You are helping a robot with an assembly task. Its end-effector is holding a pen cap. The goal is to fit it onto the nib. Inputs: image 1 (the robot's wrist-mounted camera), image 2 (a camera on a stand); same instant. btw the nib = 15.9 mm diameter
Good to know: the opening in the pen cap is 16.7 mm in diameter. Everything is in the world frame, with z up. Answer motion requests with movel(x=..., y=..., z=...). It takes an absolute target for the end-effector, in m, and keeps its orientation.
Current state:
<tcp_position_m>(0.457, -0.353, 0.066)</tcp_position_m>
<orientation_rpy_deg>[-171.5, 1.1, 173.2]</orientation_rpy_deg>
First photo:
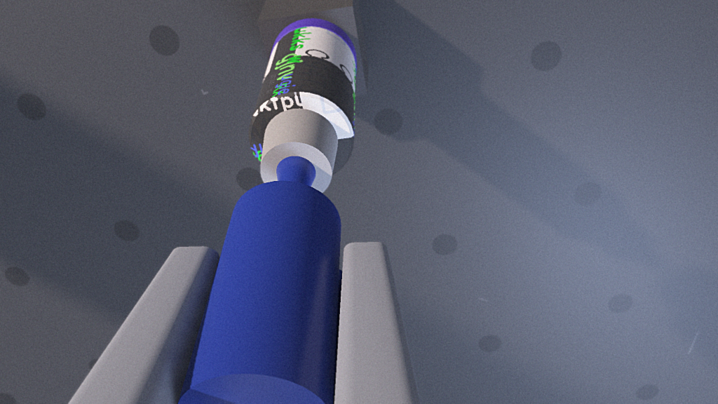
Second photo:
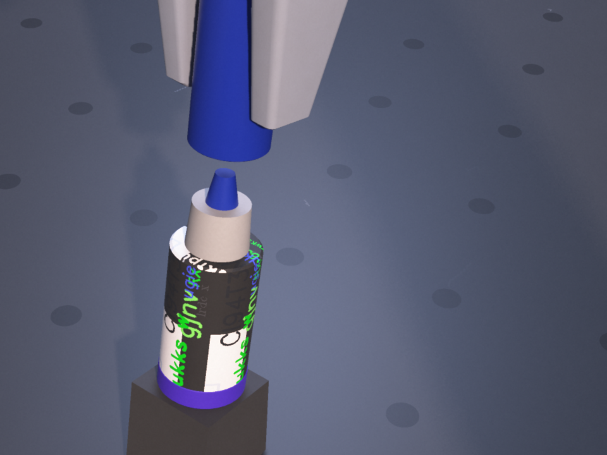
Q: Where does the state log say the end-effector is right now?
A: (0.457, -0.353, 0.066)
